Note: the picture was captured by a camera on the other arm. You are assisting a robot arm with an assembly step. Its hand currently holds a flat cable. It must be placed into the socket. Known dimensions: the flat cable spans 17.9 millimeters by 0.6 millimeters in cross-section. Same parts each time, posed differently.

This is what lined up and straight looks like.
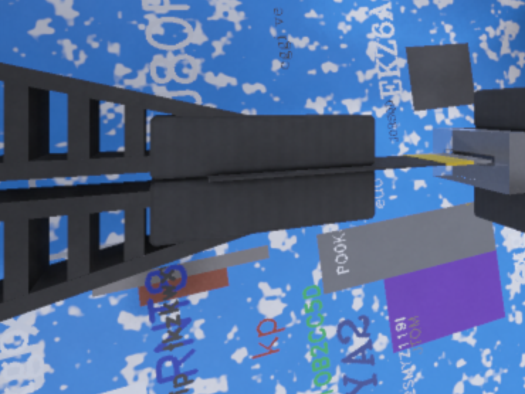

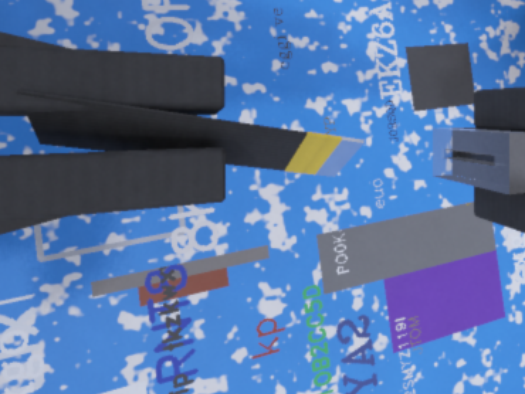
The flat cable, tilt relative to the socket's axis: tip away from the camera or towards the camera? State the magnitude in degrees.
3° towards
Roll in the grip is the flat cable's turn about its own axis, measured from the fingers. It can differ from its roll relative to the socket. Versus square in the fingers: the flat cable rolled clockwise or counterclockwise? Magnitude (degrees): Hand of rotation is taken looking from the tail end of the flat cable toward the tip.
21° counterclockwise
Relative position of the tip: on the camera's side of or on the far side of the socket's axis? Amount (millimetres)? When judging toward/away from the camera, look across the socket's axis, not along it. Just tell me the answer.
6.0 mm to the far side
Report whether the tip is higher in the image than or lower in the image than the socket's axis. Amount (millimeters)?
0.9 mm higher
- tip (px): (348, 159)

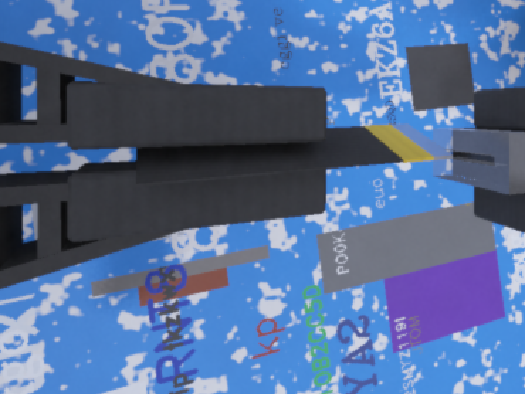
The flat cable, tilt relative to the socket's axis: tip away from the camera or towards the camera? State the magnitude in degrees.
2° away
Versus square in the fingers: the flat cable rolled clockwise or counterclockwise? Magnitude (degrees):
16° clockwise
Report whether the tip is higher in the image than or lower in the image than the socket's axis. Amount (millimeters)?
3.9 mm higher
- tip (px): (428, 139)

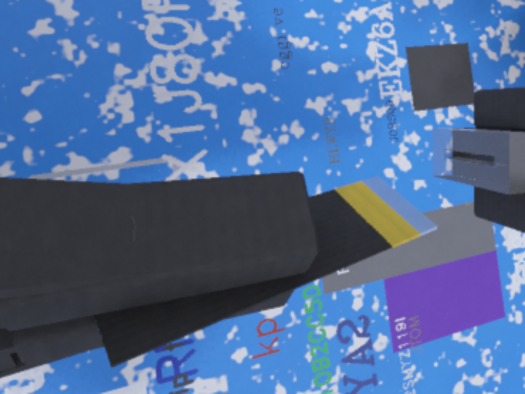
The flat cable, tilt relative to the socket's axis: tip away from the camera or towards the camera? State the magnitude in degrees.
12° away
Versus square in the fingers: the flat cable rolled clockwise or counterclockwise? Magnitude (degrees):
27° counterclockwise
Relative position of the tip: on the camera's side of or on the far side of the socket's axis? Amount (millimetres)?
0.1 mm to the camera's side
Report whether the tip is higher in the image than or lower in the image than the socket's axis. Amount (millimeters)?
7.5 mm lower
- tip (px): (405, 200)

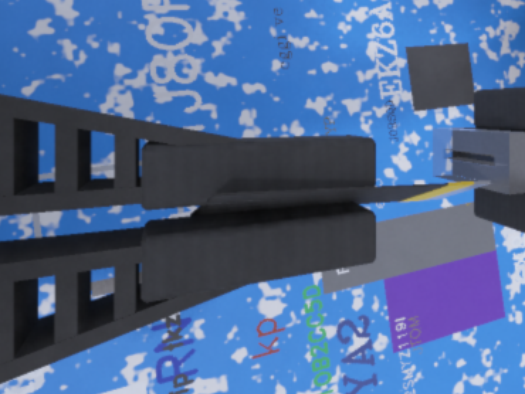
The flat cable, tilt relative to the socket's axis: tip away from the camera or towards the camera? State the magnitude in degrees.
6° away
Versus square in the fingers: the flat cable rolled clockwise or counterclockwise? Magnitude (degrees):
18° counterclockwise
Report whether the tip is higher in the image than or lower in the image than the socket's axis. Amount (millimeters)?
6.7 mm lower
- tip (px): (461, 190)

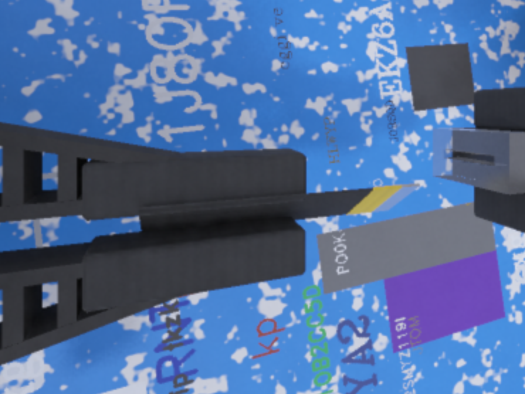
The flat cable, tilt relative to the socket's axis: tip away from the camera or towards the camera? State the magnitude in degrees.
0°
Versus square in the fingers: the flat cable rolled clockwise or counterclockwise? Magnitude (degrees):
27° counterclockwise
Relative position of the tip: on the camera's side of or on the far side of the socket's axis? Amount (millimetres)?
13.2 mm to the far side
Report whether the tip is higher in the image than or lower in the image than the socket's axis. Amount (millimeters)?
7.3 mm lower
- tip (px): (402, 197)

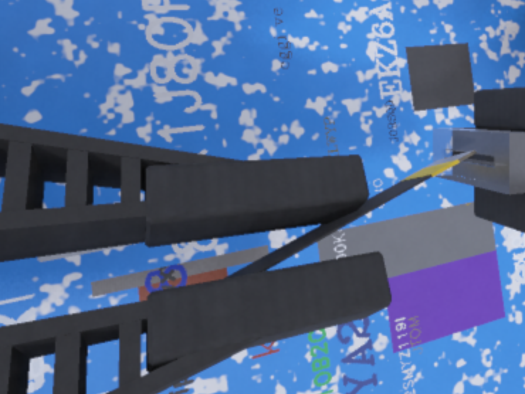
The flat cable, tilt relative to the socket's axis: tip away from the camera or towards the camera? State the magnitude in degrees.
4° towards
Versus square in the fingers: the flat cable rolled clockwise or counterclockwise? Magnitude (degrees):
19° clockwise
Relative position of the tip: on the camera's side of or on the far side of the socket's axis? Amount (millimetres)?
0.1 mm to the camera's side
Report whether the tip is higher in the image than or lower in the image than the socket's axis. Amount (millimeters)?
0.3 mm higher
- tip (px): (455, 156)

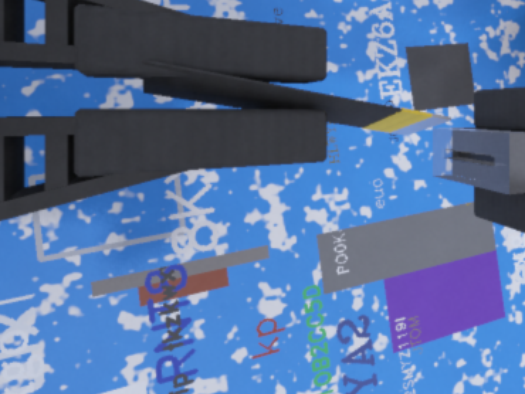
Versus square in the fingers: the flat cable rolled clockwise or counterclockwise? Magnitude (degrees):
12° counterclockwise
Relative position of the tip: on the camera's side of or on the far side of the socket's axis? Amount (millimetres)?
0.2 mm to the far side
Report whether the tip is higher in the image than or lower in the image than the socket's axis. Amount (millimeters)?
6.4 mm higher
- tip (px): (427, 127)
